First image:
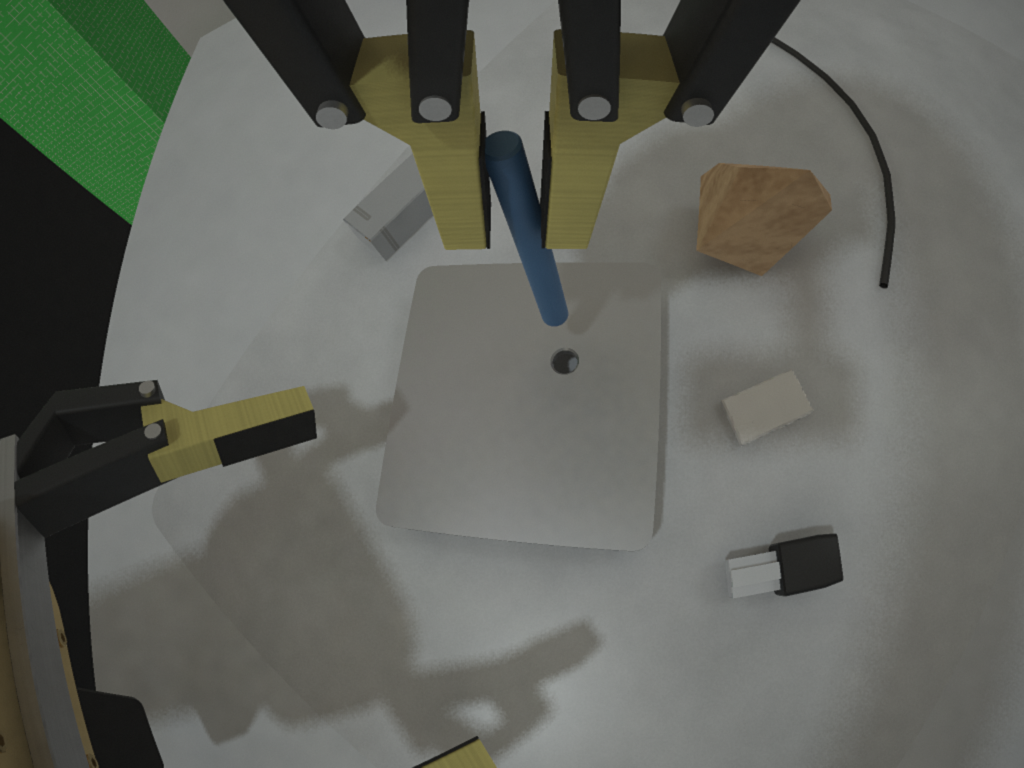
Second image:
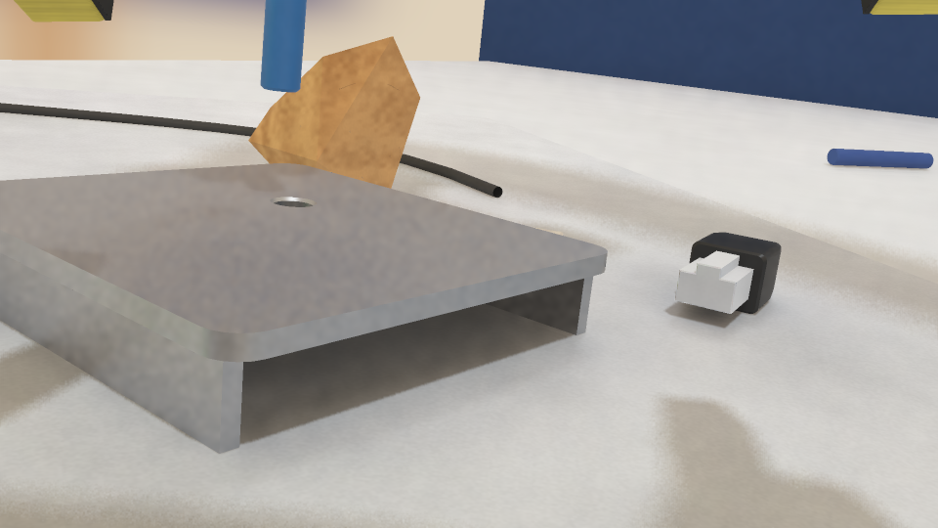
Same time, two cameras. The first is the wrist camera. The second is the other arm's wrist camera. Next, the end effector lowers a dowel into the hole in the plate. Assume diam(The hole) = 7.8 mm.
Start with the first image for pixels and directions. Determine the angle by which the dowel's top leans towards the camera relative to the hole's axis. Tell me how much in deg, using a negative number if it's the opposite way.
1

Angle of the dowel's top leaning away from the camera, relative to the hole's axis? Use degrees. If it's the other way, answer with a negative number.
-1

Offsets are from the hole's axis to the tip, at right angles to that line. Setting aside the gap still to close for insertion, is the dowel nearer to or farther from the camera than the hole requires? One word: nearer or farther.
farther

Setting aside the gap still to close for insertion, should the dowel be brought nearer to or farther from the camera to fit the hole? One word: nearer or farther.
nearer

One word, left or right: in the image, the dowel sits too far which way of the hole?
right

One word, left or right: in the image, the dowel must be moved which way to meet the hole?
left

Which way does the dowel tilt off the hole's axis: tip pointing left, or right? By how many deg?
1° left

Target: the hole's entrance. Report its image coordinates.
(564, 361)

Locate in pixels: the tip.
(555, 315)

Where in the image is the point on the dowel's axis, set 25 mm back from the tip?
(541, 269)

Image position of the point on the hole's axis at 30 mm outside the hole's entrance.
(549, 318)

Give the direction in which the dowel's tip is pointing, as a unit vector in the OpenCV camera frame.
[0.21, 0.32, 0.92]

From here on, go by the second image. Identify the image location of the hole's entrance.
(293, 202)

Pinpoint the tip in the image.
(280, 90)

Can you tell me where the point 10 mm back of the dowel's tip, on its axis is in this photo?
(283, 37)

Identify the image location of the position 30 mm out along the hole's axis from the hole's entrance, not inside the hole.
(302, 45)

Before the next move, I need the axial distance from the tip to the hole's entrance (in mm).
21

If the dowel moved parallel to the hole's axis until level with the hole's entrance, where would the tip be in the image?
(274, 196)

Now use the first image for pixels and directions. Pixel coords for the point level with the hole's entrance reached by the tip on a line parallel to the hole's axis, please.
(565, 344)
